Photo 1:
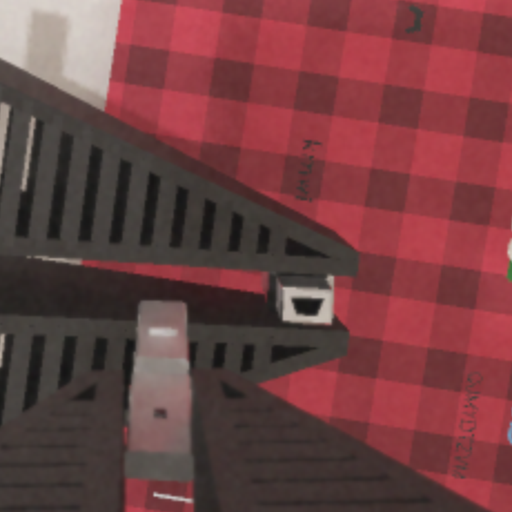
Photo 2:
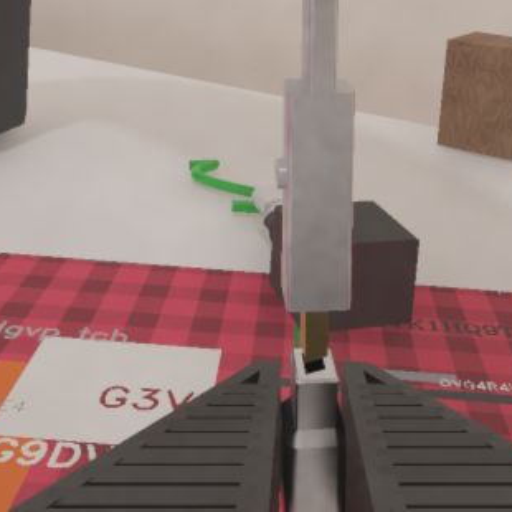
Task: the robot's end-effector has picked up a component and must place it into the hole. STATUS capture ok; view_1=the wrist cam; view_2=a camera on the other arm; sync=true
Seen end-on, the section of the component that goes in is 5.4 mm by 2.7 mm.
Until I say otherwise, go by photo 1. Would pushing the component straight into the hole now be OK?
No. Move the component 23.6 mm to the right and 8.8 mm away from the viewer. Then guide it straight in.
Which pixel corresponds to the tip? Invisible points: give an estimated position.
[162, 311]
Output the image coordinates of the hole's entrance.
[307, 306]
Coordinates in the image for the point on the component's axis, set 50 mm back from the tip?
[159, 448]
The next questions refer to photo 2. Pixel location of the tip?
[314, 349]
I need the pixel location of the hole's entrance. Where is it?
[313, 362]
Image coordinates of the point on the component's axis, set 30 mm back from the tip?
[318, 93]
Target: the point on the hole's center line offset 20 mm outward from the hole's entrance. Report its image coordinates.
[316, 233]
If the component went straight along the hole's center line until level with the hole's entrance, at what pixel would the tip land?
[311, 482]
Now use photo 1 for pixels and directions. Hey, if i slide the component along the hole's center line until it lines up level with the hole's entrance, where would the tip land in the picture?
[163, 280]
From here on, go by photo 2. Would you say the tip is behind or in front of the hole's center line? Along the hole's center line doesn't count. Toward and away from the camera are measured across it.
In front
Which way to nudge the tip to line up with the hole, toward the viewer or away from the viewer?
Away
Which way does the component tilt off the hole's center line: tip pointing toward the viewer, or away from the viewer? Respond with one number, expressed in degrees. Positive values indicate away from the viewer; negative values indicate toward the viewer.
0
